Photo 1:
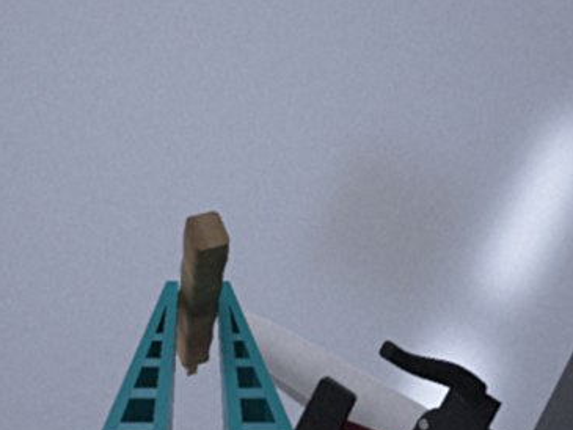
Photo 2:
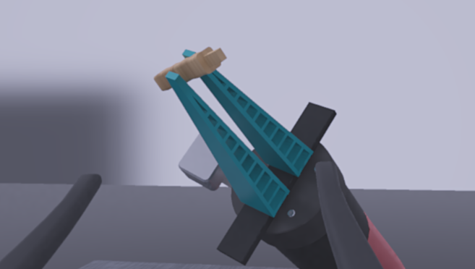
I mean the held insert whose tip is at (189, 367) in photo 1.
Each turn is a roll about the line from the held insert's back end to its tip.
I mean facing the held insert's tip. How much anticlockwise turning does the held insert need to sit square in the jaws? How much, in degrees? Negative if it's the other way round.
18.3
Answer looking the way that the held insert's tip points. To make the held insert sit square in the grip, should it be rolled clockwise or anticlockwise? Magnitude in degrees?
18.3° clockwise
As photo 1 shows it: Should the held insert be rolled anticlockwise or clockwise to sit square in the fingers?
clockwise
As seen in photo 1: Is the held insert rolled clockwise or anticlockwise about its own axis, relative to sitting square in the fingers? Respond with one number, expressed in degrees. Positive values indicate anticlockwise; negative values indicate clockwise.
18.3
